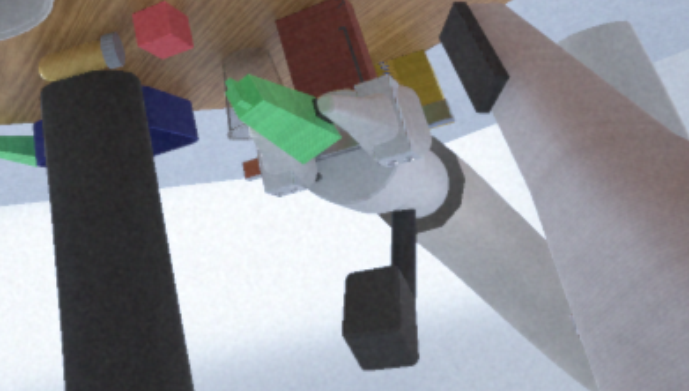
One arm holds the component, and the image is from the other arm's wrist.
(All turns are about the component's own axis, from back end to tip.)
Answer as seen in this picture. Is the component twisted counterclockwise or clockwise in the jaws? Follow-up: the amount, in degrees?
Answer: Counterclockwise, 18 degrees
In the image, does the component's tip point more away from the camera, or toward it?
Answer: Toward
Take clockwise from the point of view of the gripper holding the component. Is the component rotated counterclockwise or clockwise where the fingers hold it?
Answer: Clockwise
